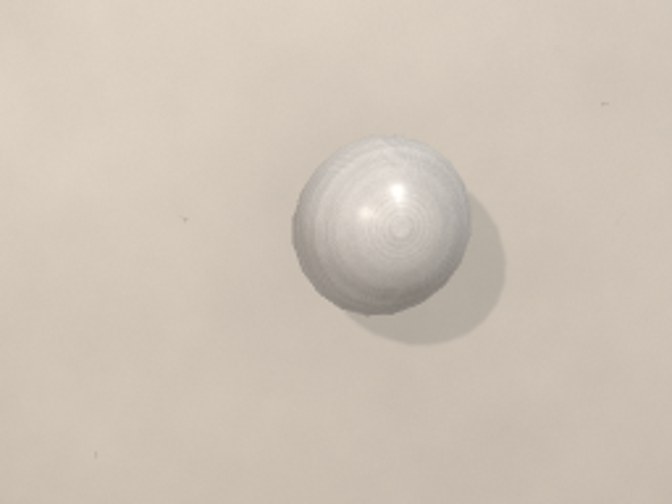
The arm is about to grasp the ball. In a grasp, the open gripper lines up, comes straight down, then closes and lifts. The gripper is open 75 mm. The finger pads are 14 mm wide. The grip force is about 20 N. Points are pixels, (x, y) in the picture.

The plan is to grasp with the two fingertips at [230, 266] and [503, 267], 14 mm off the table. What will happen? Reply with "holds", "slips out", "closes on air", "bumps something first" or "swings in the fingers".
holds
